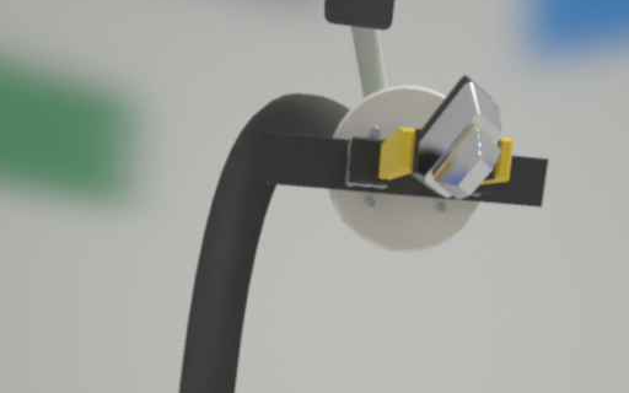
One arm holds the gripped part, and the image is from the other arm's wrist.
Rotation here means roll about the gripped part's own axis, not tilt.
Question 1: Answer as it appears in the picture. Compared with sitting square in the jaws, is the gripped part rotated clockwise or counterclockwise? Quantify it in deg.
Clockwise, 31 degrees

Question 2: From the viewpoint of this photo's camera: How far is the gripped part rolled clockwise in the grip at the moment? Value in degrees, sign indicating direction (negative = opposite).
+31

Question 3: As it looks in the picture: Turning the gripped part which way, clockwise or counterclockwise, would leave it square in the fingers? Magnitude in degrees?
Counterclockwise, 31 degrees

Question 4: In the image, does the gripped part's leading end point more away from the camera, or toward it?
Toward
